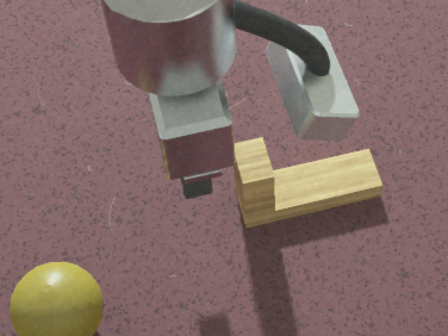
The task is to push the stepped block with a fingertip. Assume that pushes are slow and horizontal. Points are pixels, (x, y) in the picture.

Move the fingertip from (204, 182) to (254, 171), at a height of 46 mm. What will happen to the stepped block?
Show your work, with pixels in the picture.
In the picture, it goes mostly right.
The center of mass is at (287, 184). Projected to the push's height, it's at (287, 163).
The push's line passes through the center of mass.
Pushing right, through the center of mass, slides it with almost no turn.
Answer: It slides along with almost no turn.
